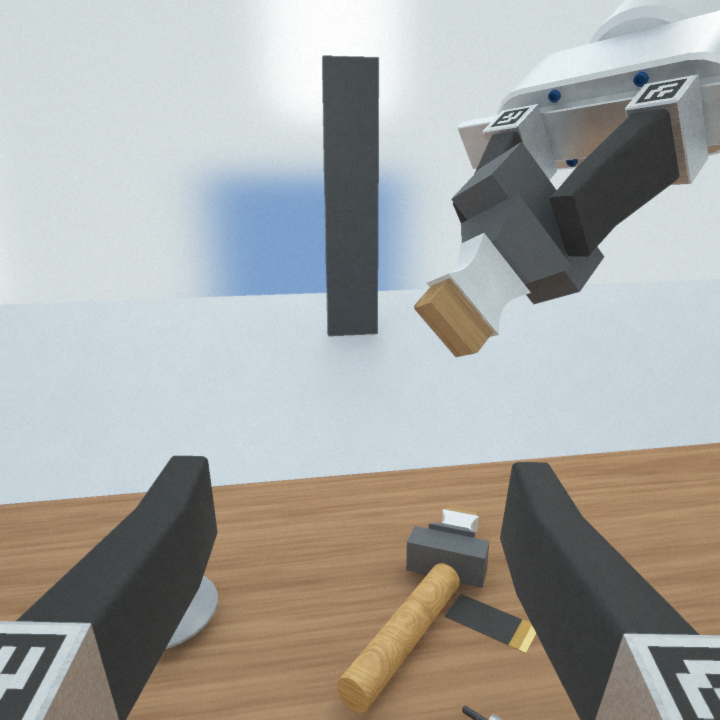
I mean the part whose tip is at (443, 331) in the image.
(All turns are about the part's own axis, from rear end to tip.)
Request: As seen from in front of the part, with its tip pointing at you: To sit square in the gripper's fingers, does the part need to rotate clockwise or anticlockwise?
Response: clockwise

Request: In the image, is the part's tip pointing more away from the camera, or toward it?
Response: toward

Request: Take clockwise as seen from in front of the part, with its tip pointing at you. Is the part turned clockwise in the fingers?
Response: no
